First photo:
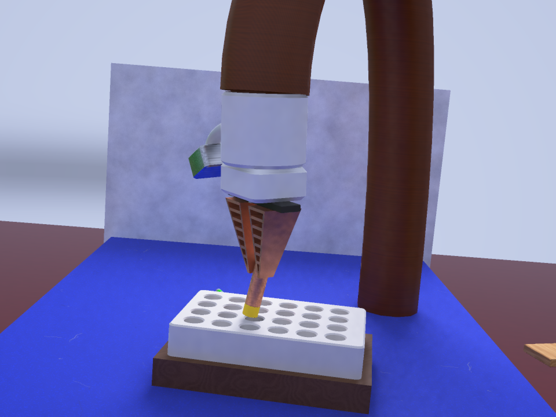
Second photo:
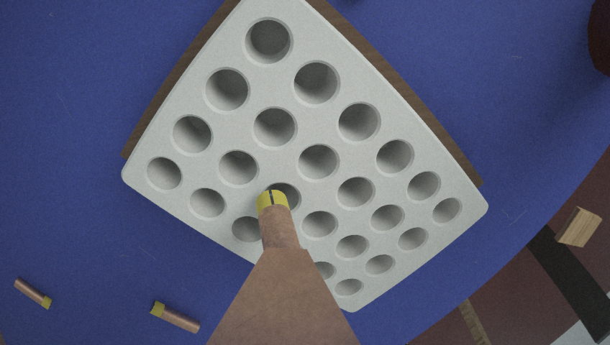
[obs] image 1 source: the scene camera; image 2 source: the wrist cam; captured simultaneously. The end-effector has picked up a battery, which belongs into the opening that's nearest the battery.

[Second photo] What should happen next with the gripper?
Tilt the battery's rear end 9° to the left and 5° toward the viewer, pivoting on its tip. Shift the battery 0.43 cm to the right and 0.12 cm away from the viewer. Then guide it straight in.
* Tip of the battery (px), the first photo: (249, 315)
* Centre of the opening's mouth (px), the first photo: (254, 317)
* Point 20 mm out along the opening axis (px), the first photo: (256, 296)
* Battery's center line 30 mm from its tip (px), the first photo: (258, 283)
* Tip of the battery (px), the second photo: (271, 201)
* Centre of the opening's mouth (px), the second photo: (280, 200)
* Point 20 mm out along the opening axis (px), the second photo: (281, 227)
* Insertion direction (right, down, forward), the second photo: [-0.08, -0.50, 0.86]
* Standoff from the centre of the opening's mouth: 0.29 cm
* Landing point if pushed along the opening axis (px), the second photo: (271, 198)
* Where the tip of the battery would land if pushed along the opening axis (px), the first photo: (249, 318)
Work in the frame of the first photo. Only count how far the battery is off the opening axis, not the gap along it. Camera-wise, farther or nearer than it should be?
Nearer
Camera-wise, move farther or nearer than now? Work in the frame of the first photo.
Farther
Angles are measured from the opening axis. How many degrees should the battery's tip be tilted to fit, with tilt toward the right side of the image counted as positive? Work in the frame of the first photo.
10°
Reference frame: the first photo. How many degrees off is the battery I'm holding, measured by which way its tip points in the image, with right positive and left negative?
-10°
